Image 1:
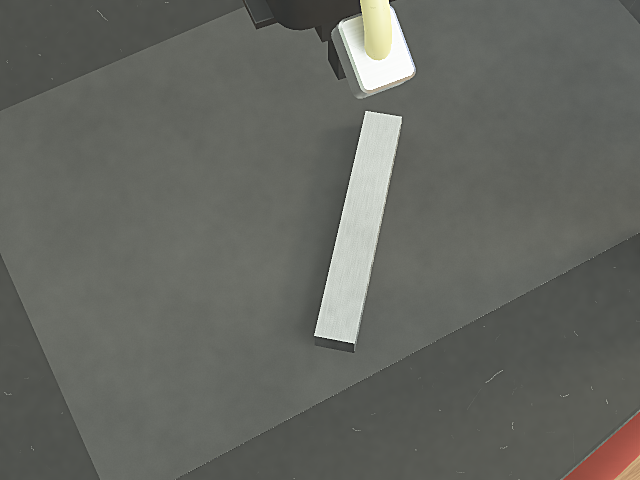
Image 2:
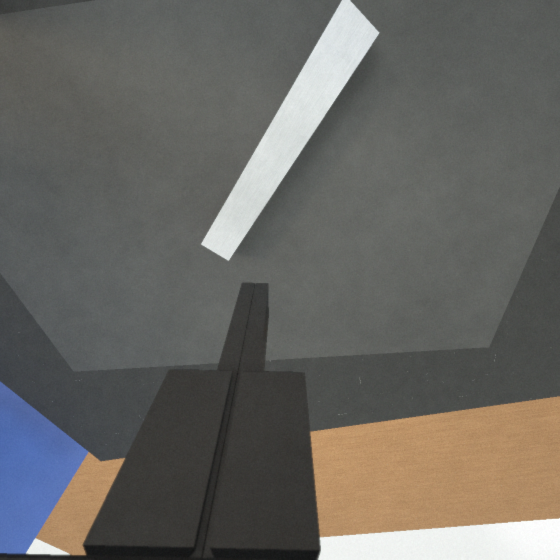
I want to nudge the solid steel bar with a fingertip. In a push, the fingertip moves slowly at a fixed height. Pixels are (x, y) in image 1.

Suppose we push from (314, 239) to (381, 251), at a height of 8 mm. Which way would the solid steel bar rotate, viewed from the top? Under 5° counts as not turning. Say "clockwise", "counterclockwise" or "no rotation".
counterclockwise
